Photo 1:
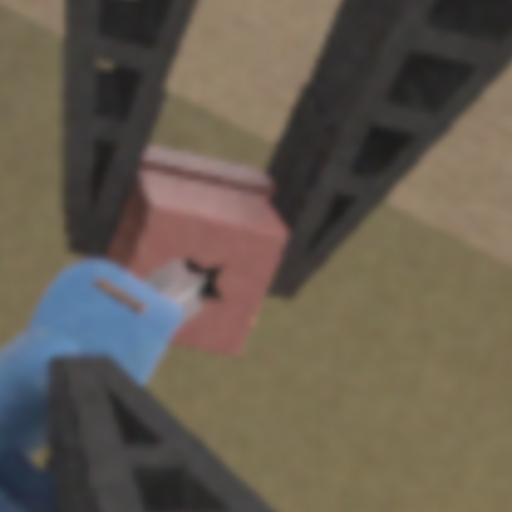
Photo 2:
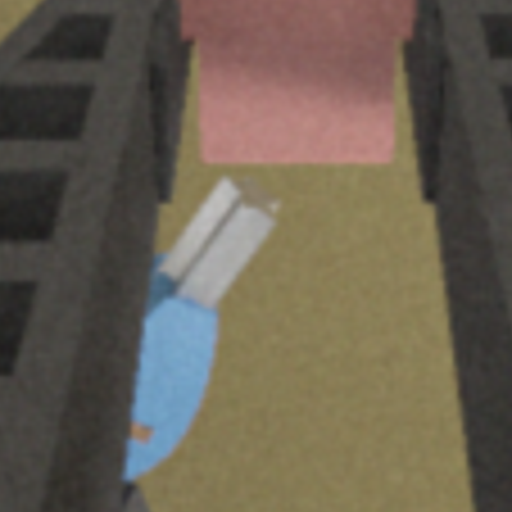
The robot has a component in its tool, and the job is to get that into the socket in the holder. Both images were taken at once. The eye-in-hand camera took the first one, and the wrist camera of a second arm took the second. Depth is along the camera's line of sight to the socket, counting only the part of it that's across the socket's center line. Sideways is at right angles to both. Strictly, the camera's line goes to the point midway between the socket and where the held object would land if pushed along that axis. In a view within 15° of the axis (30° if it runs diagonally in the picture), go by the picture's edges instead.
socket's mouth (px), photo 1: [196, 284]
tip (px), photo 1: [182, 285]
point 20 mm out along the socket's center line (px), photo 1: [226, 347]
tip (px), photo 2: [254, 196]
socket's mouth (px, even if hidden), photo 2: [297, 114]
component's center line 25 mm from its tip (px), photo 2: [146, 344]
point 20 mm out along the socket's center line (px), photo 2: [297, 260]
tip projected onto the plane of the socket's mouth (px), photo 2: [253, 127]
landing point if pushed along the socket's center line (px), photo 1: [170, 259]
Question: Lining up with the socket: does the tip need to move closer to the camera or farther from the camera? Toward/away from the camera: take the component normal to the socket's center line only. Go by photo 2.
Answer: farther
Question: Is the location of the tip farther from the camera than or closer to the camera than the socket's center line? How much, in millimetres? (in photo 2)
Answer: closer, 3 mm
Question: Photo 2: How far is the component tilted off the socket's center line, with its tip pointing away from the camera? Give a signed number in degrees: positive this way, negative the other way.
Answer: -1.5
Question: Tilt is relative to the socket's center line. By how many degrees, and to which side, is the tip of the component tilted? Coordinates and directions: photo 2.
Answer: 32.1° to the right
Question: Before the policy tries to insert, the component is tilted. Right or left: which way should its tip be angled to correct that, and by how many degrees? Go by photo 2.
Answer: Left, 32.1 degrees
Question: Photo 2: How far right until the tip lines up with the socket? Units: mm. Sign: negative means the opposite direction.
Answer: 5
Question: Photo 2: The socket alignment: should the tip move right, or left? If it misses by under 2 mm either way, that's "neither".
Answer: right
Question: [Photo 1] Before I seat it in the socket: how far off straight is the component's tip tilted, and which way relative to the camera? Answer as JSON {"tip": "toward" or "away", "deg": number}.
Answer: {"tip": "away", "deg": 21.4}
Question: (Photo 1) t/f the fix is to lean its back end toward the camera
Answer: false
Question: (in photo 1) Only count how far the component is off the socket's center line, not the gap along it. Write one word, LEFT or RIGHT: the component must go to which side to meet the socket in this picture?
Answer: RIGHT
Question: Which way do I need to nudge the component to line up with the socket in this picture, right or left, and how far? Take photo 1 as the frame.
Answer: Right, 2 mm
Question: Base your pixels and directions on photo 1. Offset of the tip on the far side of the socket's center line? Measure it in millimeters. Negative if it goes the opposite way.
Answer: -5
